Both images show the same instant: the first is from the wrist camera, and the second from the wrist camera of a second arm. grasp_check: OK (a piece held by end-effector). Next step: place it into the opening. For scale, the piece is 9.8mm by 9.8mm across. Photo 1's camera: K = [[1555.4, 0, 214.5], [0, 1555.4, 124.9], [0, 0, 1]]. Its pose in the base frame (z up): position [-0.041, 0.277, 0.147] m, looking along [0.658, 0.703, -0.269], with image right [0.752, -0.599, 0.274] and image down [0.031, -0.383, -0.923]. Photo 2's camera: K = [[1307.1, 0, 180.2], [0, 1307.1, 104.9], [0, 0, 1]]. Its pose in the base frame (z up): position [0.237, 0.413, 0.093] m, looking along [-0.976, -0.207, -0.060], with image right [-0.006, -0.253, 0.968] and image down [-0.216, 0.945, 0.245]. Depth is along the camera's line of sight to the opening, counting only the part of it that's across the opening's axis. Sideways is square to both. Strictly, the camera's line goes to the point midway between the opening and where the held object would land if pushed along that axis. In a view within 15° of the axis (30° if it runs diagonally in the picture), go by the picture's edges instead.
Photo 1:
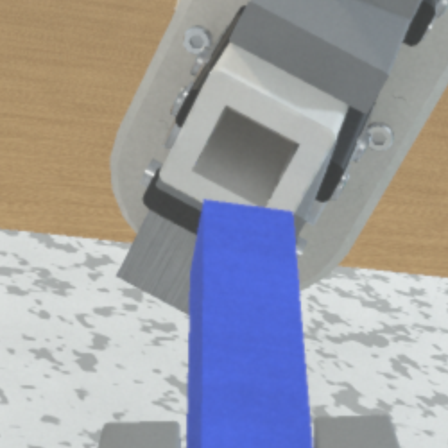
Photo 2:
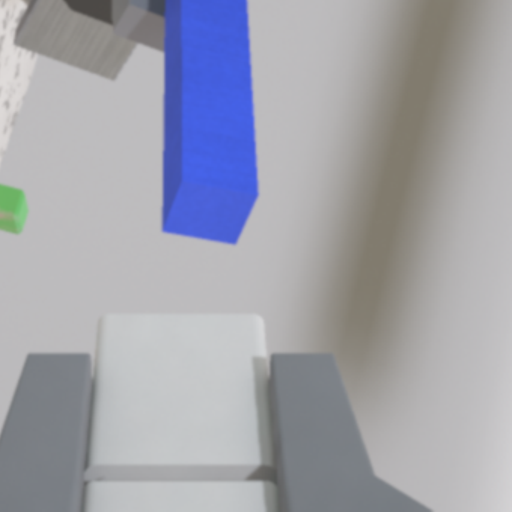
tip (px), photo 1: [240, 242]
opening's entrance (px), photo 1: [245, 157]
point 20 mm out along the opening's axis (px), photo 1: [208, 227]
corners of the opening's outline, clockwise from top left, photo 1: [225, 104], [300, 144], [264, 209], [191, 170]
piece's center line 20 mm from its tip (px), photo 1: [244, 354]
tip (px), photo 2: [209, 213]
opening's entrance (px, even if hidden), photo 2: [180, 375]
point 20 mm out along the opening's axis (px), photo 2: [180, 267]
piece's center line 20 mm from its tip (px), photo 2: [207, 104]
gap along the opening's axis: 26 mm
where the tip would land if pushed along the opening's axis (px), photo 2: [214, 348]
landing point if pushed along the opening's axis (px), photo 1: [284, 149]
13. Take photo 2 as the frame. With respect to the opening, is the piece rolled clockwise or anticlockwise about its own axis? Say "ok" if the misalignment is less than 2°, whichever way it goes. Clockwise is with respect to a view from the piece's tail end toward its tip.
anticlockwise
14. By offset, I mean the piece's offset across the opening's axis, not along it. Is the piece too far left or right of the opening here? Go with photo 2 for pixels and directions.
right
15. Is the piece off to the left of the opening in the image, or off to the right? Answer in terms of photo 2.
It's off to the right.
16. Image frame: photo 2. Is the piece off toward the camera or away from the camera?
toward the camera
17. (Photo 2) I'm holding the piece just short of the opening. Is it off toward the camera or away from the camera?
It's off toward the camera.
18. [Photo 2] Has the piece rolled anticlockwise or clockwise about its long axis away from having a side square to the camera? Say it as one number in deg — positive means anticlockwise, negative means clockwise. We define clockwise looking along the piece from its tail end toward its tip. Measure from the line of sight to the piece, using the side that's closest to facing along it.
17
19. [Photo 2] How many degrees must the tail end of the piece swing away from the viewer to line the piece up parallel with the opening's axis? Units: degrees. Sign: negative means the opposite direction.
14
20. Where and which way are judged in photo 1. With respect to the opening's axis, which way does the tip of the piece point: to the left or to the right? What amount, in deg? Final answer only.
14° left
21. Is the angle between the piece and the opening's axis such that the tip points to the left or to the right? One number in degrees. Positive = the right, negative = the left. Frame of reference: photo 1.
-14
